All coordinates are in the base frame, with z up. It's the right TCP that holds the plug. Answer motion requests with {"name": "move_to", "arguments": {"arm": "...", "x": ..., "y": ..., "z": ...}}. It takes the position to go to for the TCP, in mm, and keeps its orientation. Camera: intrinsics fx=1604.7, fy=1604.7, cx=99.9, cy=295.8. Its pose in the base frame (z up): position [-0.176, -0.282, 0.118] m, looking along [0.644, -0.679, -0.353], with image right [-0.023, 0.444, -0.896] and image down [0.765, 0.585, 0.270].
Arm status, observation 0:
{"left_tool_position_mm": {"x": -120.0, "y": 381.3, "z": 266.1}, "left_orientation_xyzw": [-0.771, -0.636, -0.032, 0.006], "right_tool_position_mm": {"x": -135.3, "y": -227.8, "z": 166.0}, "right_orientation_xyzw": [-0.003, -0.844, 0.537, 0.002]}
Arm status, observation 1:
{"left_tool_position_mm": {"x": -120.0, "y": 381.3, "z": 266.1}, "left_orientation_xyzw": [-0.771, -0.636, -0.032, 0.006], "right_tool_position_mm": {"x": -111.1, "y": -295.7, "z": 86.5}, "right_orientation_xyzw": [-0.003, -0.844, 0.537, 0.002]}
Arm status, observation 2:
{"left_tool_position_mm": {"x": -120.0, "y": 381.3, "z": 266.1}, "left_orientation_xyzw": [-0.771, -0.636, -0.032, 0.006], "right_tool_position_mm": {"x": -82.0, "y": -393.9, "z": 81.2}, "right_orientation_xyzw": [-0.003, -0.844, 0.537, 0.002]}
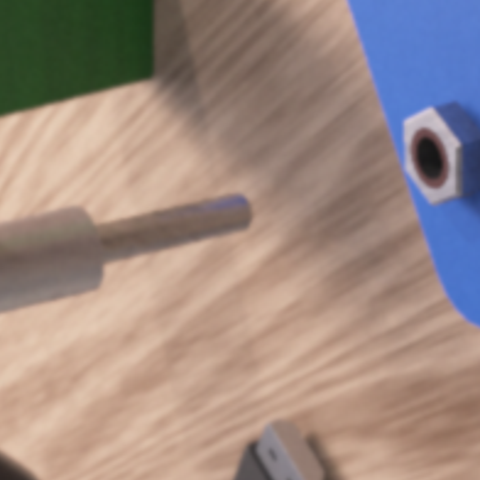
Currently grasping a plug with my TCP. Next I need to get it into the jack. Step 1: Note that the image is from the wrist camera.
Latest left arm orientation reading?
[-0.771, -0.636, -0.032, 0.006]

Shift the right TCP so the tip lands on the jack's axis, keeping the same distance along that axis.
{"name": "move_to", "arguments": {"arm": "right", "x": -81.6, "y": -394.2, "z": 81.2}}

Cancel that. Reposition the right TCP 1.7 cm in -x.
{"name": "move_to", "arguments": {"arm": "right", "x": -99.0, "y": -393.9, "z": 81.2}}
